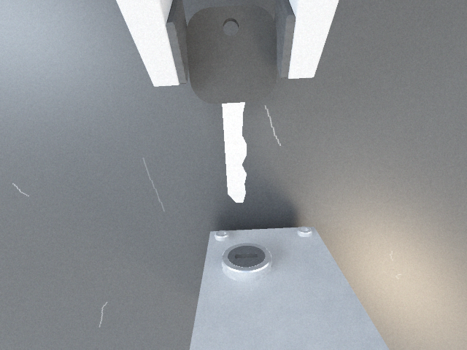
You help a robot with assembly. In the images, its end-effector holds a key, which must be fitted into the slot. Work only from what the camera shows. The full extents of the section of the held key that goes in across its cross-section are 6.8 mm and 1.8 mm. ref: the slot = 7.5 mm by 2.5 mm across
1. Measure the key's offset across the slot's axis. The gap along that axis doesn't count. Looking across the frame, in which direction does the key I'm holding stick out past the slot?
To the left.
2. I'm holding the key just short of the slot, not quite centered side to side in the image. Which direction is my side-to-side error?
Leftward.
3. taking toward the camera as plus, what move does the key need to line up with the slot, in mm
-3.3 mm
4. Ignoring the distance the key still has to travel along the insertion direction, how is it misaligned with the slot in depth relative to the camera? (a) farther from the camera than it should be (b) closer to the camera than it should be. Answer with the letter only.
b
